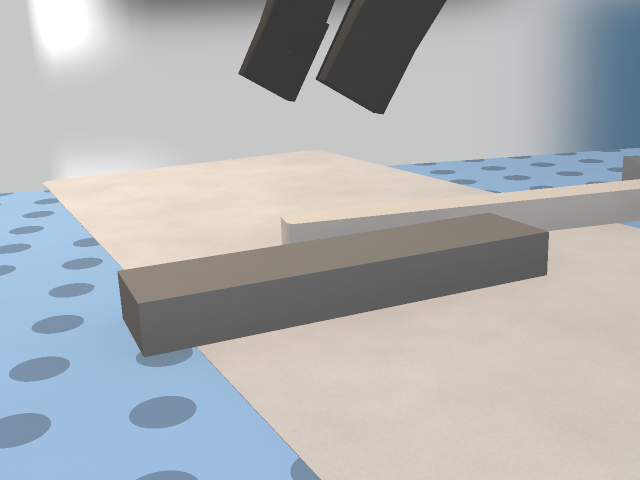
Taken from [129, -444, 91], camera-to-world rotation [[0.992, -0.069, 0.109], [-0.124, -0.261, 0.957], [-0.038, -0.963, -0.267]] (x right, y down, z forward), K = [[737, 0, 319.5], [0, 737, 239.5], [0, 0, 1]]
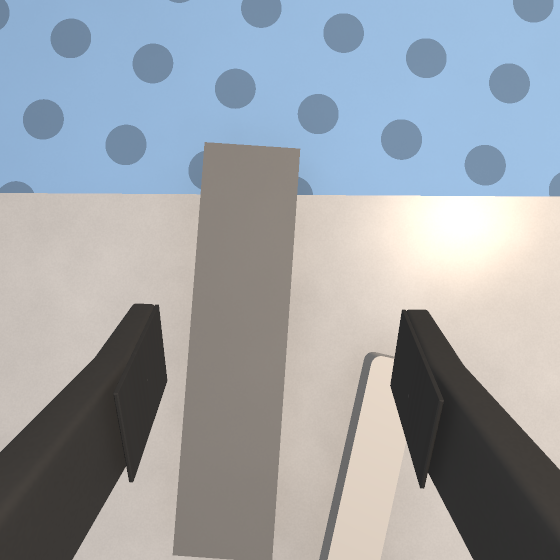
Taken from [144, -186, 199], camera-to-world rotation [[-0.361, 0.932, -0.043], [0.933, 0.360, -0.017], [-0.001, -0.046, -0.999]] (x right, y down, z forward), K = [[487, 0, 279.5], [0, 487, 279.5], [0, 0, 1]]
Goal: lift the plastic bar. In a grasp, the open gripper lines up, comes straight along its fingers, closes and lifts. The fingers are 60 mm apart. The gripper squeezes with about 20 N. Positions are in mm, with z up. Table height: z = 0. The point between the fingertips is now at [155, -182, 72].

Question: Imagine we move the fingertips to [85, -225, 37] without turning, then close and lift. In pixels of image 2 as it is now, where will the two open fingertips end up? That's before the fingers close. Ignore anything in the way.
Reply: [149, 95] and [326, 99]

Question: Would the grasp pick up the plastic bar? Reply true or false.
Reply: false

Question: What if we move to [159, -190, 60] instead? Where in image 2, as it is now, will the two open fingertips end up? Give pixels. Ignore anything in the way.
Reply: [142, 344] and [353, 348]

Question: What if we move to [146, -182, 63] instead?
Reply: [183, 310] and [399, 314]
